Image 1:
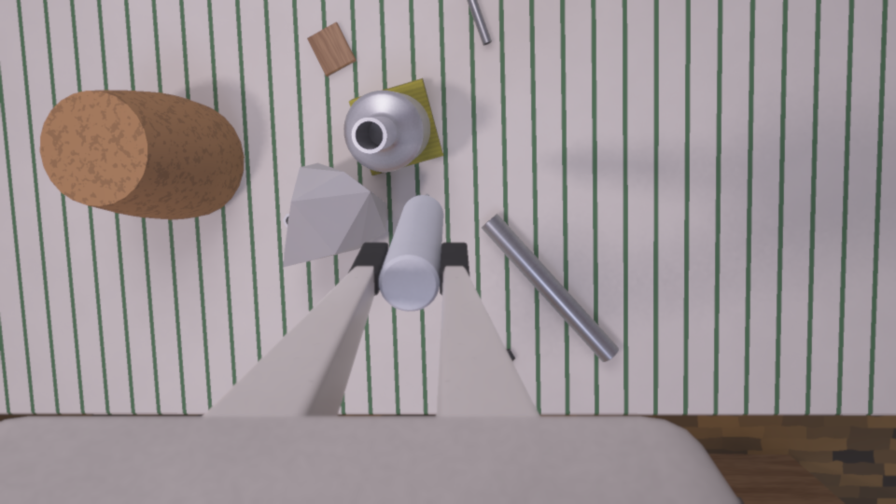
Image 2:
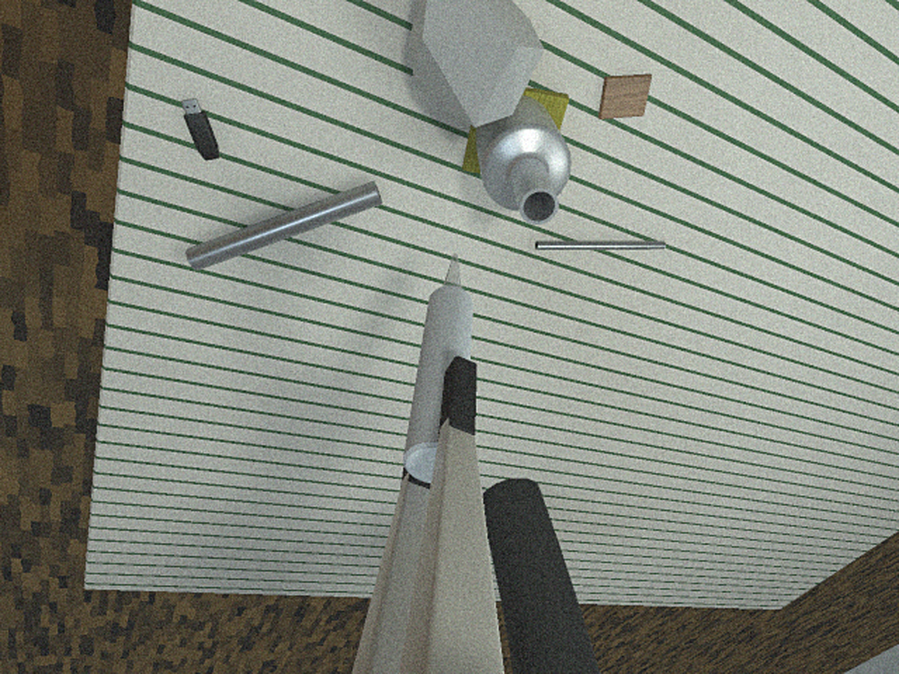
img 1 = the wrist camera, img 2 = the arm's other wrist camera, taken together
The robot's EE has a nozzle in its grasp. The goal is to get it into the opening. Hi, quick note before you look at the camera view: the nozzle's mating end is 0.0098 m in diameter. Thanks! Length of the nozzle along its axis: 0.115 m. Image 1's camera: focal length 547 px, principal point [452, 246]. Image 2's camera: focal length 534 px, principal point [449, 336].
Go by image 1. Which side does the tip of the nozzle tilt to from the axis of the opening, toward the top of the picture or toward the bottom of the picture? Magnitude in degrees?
up, 4°

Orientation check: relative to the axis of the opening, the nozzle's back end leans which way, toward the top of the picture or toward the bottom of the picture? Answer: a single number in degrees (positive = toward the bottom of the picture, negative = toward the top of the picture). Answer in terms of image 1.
4

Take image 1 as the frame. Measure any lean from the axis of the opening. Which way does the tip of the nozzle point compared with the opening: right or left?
Left

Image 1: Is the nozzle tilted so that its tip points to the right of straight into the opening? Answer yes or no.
no

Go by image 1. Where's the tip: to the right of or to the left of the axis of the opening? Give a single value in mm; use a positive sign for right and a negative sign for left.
30.0

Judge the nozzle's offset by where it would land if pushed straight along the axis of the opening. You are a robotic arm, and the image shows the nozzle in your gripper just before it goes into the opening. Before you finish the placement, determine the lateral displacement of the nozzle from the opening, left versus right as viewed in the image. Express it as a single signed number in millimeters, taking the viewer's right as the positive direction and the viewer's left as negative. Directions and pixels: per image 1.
+30.0 mm

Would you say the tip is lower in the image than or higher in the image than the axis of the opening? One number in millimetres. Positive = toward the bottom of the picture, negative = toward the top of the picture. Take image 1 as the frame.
27.4

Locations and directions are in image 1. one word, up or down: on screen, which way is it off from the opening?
down
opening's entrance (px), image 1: [369, 135]
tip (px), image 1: [427, 195]
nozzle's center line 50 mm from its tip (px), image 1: [421, 223]
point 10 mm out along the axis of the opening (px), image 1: [365, 136]
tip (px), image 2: [455, 255]
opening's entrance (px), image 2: [539, 206]
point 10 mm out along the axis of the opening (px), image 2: [542, 216]
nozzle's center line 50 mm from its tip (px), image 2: [448, 323]
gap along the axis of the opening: 17.3 mm
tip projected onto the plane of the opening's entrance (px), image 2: [454, 237]
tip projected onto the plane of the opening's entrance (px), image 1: [429, 190]
